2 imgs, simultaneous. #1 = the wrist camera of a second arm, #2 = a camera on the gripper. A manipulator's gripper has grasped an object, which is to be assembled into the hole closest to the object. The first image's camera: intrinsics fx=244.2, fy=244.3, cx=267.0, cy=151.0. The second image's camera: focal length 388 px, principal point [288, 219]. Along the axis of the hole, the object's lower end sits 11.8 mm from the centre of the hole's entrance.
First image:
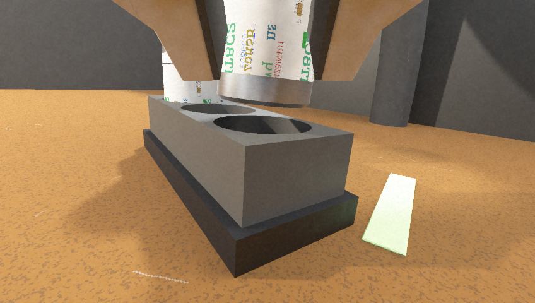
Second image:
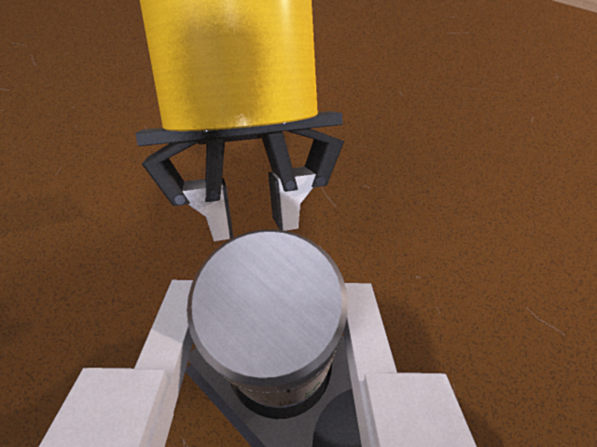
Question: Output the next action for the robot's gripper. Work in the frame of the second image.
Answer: Tilt the object's rear end 2 degrees right, pivoting on its lower end. Then slide it straight in.
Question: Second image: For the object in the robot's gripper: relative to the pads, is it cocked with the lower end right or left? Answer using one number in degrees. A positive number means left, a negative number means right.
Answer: -3
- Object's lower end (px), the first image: [263, 101]
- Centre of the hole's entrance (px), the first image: [262, 123]
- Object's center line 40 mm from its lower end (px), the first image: [271, 18]
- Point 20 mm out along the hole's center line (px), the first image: [265, 85]
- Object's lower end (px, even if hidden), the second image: [279, 352]
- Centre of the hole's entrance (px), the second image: [279, 360]
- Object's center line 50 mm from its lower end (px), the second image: [273, 326]
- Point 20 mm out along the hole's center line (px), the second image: [279, 351]
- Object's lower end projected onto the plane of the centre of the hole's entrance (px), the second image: [280, 357]
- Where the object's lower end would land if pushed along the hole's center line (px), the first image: [261, 123]
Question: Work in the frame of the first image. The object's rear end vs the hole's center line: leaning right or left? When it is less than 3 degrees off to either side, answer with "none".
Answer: none
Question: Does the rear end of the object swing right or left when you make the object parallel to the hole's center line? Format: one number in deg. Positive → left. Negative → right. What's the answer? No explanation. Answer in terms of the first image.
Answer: 2
